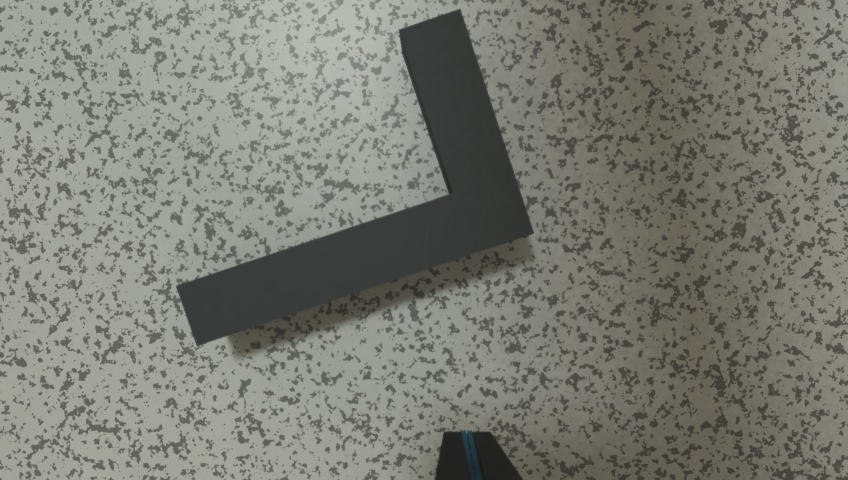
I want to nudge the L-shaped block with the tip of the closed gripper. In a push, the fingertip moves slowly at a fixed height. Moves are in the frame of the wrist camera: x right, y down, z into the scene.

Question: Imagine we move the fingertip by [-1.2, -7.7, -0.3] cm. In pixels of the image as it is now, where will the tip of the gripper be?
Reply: [420, 156]

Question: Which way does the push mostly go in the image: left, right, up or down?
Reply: up

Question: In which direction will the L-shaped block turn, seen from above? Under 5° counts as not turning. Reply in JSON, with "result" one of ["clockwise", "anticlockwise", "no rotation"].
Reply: {"result": "anticlockwise"}
